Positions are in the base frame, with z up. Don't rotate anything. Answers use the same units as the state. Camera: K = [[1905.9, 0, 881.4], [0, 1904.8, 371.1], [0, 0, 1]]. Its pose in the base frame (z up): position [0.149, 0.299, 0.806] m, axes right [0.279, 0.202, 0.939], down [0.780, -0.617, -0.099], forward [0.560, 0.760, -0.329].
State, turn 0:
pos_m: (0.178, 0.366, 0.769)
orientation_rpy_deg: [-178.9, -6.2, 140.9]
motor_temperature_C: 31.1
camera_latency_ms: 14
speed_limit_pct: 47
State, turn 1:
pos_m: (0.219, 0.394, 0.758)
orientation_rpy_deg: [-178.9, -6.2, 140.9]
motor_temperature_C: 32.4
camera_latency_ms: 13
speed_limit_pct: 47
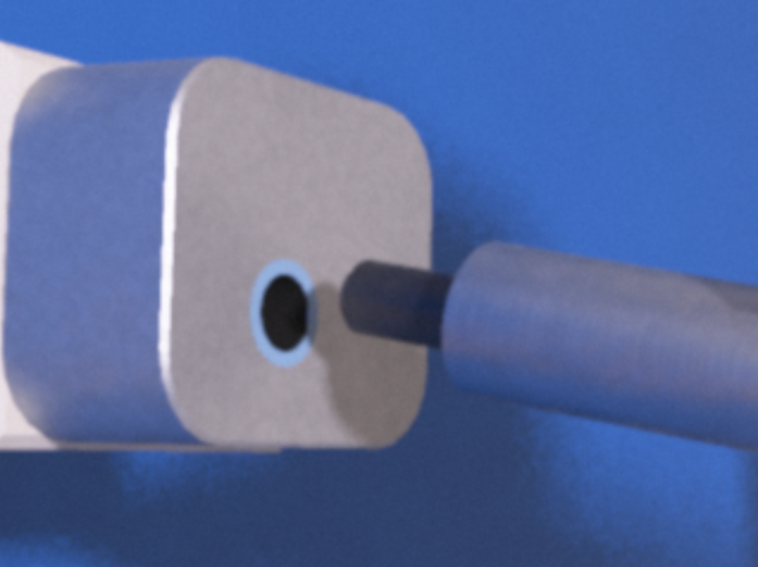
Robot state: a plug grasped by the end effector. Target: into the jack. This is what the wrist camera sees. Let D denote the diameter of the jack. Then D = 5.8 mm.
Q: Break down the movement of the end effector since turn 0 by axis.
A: (0.041, 0.028, -0.011)
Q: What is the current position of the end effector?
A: (0.219, 0.394, 0.758)
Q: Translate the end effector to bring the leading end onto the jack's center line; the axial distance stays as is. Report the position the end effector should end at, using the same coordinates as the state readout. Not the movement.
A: (0.219, 0.392, 0.758)
